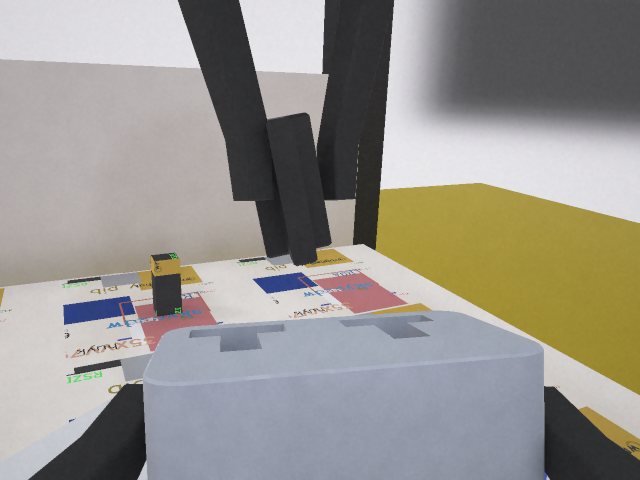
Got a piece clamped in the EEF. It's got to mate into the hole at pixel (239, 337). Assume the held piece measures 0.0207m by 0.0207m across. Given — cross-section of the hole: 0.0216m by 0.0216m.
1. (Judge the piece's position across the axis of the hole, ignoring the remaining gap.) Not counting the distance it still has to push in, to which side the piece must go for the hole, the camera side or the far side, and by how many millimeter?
To the camera side, 45 mm.
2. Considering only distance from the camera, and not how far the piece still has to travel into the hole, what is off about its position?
It is too far from the camera
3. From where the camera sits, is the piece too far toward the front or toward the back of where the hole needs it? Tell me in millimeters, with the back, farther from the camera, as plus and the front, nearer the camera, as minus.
+45 mm
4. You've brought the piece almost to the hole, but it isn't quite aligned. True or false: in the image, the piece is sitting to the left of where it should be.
False
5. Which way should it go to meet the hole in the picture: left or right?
Left
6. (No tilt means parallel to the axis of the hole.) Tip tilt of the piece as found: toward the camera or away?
As found, the tip is tilted 12° away from the camera.
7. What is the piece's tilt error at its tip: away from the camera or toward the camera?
The tip is off by 12° away from the camera.
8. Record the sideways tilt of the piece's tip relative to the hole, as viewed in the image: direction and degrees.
Right, 9°
